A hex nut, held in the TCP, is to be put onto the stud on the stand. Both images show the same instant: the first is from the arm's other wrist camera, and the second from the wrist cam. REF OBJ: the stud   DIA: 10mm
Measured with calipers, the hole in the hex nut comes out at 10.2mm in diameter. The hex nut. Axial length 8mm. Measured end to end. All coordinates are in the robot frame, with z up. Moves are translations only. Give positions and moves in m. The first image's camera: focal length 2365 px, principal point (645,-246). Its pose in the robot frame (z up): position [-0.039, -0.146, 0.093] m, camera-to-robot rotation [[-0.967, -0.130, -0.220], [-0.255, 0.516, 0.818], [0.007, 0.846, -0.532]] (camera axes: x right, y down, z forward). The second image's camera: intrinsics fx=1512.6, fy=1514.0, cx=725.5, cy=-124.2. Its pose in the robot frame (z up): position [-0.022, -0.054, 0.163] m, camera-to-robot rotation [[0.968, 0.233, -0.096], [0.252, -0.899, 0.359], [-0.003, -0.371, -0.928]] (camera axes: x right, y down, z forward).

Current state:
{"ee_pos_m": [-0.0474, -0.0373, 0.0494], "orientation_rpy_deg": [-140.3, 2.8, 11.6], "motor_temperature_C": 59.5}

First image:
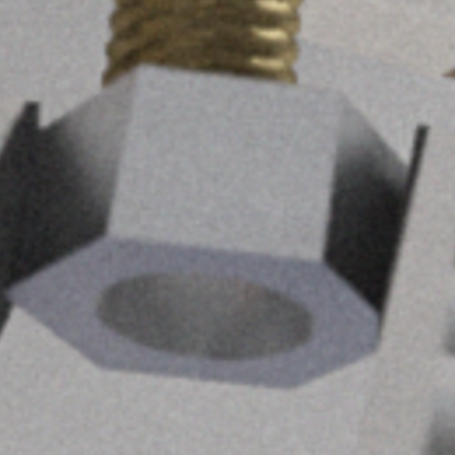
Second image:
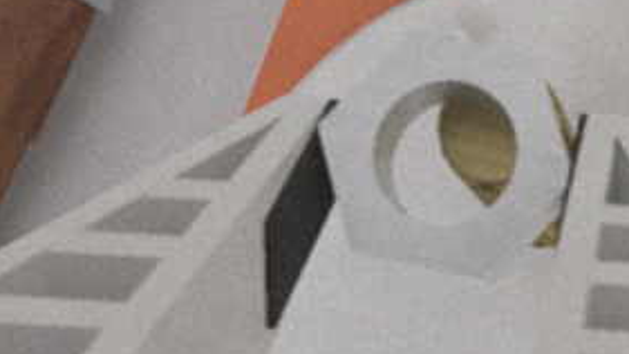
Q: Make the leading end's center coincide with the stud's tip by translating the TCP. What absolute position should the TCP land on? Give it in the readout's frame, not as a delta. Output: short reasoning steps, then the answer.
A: Now at [-0.0474, -0.0373, 0.0494]
Move by [0.0016, 0.0041, -0.0008]
x: -0.0474 + 0.0016 = -0.0458
y: -0.0373 + 0.0041 = -0.0332
z: 0.0494 - 0.0008 = 0.0486
Answer: [-0.0458, -0.0332, 0.0486]
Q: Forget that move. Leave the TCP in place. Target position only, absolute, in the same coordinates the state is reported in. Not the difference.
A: [-0.0474, -0.0373, 0.0494]
